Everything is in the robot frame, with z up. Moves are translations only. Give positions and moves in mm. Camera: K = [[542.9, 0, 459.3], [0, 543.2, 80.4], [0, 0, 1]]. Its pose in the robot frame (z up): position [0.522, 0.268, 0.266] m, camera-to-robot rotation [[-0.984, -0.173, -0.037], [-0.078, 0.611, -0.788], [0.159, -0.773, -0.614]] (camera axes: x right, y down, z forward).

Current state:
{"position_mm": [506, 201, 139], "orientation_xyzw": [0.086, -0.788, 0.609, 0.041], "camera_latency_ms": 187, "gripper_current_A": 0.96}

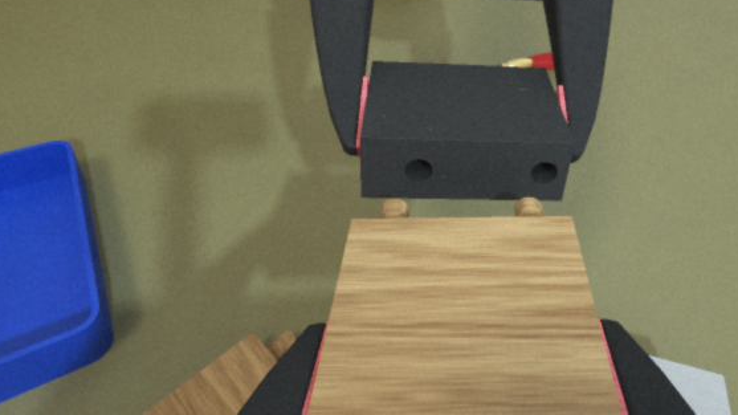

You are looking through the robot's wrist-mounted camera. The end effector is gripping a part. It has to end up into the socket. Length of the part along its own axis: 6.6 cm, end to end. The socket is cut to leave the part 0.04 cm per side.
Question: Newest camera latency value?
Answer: 187 ms

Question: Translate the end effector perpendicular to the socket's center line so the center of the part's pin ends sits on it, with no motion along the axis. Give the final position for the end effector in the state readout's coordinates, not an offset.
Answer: [500, 199, 144]
